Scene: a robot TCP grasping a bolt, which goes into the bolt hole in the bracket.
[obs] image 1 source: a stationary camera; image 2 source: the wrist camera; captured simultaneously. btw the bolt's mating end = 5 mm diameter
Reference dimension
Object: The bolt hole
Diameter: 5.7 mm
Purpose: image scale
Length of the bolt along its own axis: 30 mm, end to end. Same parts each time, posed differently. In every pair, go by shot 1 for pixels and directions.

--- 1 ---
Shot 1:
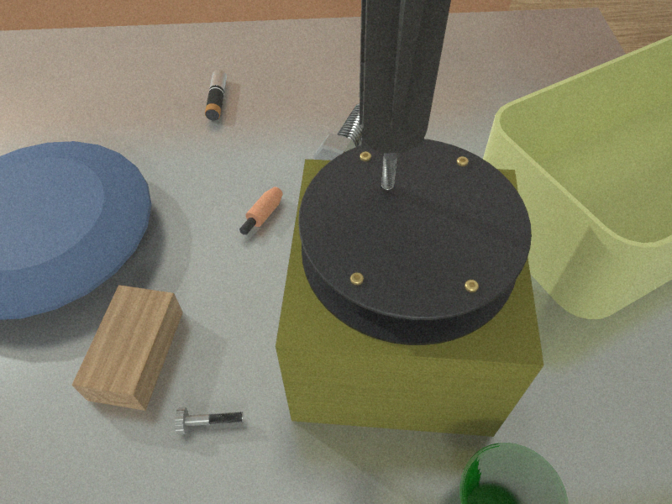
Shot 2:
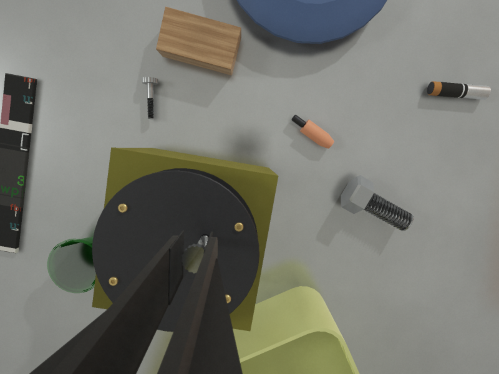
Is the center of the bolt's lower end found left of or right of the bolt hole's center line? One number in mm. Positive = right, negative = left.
-0.2
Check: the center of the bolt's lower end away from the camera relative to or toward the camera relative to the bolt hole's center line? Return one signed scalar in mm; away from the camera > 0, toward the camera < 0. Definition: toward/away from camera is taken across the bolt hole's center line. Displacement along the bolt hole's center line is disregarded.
-0.2
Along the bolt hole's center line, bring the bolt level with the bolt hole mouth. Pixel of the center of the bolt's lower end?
[387, 188]

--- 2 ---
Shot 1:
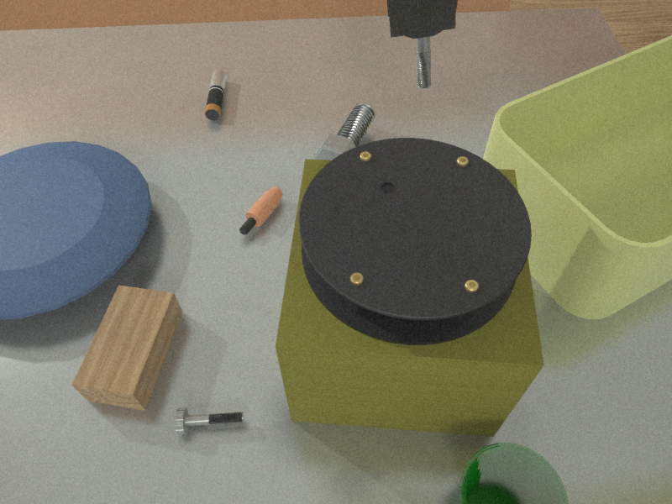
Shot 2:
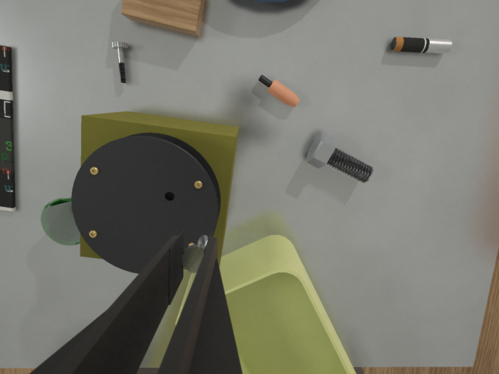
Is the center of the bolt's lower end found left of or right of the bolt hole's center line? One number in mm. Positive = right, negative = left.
8.9
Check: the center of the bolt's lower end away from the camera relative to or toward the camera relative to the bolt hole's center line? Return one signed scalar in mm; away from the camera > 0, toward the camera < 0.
26.2
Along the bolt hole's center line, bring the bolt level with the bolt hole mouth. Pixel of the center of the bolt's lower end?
[415, 144]

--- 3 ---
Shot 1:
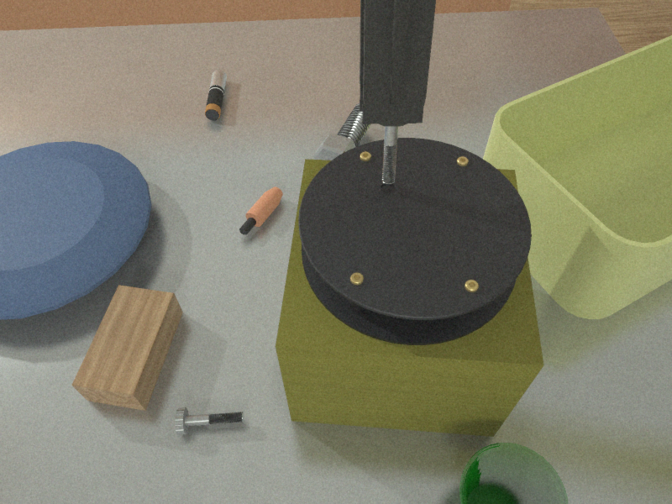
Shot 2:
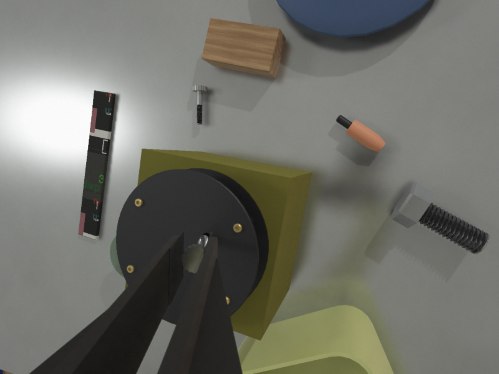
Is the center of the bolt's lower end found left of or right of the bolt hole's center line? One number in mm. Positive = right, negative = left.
-0.1
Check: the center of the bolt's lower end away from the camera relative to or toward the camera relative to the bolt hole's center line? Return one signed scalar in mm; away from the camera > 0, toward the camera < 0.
0.3
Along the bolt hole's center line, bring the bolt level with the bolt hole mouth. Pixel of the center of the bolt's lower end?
[387, 187]

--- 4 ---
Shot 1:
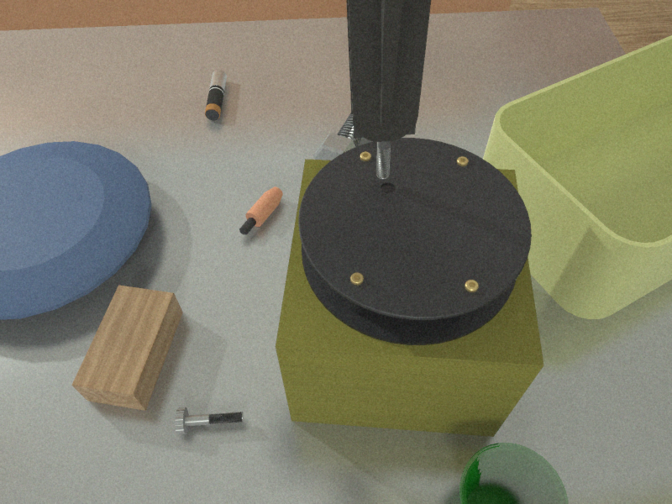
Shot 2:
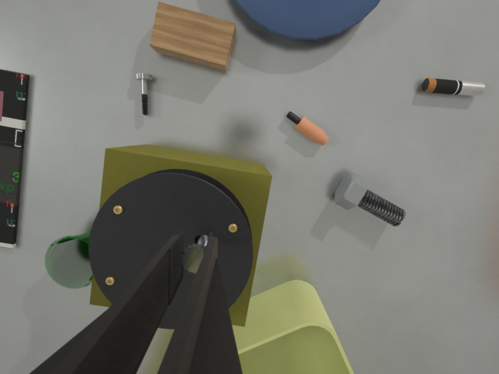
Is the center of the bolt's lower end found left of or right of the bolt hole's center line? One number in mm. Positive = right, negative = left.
-2.5
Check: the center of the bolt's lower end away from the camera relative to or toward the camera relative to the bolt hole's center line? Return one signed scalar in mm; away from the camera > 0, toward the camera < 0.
2.5
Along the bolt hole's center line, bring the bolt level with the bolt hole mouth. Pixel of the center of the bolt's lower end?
[382, 182]

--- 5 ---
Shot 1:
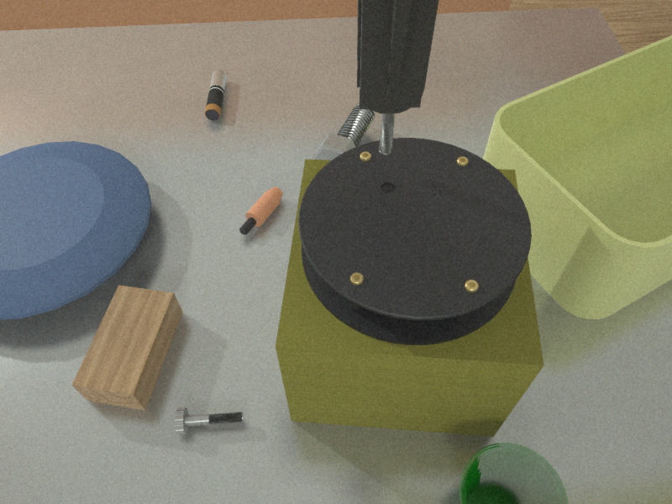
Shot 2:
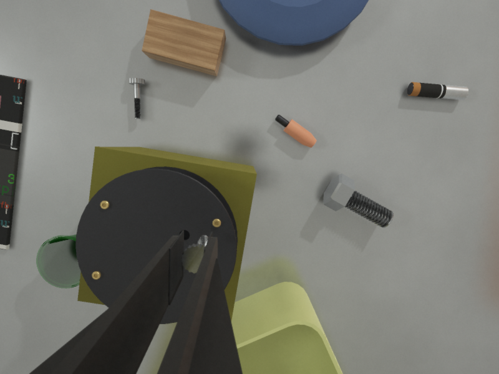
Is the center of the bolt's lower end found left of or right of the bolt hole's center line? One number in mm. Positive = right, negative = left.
-2.4
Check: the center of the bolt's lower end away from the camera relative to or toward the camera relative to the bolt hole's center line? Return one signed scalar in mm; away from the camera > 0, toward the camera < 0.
11.5
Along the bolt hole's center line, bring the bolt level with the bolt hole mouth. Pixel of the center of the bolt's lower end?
[383, 166]
